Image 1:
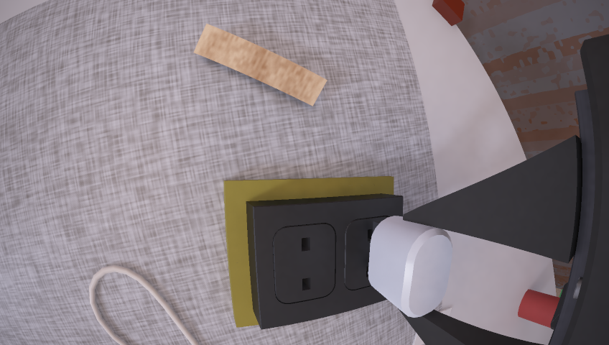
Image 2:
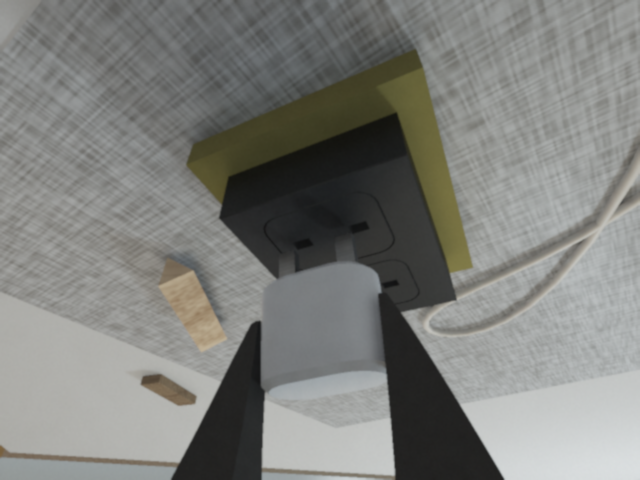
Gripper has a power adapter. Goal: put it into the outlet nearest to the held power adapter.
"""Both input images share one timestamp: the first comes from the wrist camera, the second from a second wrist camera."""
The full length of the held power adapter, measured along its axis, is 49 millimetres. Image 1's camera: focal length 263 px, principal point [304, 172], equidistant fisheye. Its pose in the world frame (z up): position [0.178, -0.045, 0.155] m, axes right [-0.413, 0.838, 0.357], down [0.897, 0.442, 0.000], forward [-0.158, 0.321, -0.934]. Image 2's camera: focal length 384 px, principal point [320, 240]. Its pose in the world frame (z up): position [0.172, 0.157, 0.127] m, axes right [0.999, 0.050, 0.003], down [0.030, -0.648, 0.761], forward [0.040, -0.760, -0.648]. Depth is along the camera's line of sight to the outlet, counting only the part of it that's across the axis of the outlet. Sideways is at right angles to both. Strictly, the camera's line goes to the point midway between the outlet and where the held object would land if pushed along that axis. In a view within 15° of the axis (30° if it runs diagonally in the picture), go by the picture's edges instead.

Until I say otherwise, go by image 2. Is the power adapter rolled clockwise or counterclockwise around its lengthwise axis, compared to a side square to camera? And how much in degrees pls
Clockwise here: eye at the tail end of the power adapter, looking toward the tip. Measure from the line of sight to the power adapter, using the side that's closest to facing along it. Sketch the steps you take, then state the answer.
Across its tip, its midline runs from [281, 255] to [352, 234]
Square to the camera, that would run from [276, 248] to [354, 242]
So it's rolled about 21° counterclockwise
Answer: counterclockwise, 21 degrees
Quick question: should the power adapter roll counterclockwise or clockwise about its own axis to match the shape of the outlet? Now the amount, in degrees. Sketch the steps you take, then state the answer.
Across its tip, its midline runs from [281, 255] to [352, 234]
Matched to the outlet, that would run from [281, 256] to [352, 233]
So it's rolled about 1° clockwise
Answer: counterclockwise, 1 degree
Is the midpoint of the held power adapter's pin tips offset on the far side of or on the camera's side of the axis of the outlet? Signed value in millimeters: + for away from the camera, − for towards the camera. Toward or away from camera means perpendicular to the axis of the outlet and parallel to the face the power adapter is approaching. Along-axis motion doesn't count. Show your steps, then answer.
Image 2: tip at [315, 245], outlet at [330, 236]
Image 1: tip at [374, 245], outlet at [370, 253]
Let g be the gap along the axis, d the offset away from image 2's camera, and s the offset to the right in image 2
s ≈ -5.2 mm
In image 2 it looks 3.2 mm out along the axis: 0.76 g + 0.66 d + 0.02 s = 3.2
In image 1 it looks 0.1 mm out along the axis: 0.63 g - 0.77 d + 0.08 s = 0.1
Solving: g = 2.9 mm, d = 1.7 mm
Answer: 1.7
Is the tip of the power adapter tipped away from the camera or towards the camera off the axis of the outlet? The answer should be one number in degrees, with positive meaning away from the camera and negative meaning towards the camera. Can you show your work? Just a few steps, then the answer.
Tip at [315, 245]
30 mm back along its center line: [322, 323]
If it were straight, that would be at [315, 319]
The difference has a component of 4.5 px away from the camera
At about 1.55 px/mm, that's 4.5 / 1.55 = 2.9 mm
Its tail end leans asin(2.9 / 30) = 6° that way, so its tip points towards the camera
Answer: -6
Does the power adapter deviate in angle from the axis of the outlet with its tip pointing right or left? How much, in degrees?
left, 4 degrees
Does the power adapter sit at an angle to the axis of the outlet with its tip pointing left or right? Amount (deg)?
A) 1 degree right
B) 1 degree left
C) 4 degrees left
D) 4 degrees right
C
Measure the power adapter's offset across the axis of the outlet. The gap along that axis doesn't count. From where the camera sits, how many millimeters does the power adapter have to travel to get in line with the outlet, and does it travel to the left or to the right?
5.2 mm, to the right
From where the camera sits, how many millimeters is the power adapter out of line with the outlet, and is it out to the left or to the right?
5.2 mm, to the left
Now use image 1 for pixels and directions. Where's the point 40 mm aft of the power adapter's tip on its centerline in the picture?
[418, 269]
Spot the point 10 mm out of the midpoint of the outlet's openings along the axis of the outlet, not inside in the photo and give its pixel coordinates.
[380, 258]
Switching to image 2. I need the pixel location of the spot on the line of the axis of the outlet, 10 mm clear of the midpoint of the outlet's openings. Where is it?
[330, 257]
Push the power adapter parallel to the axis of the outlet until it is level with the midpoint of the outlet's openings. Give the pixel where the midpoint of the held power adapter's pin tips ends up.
[315, 239]
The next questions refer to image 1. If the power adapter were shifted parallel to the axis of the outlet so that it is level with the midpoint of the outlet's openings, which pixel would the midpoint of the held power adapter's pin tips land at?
[371, 244]
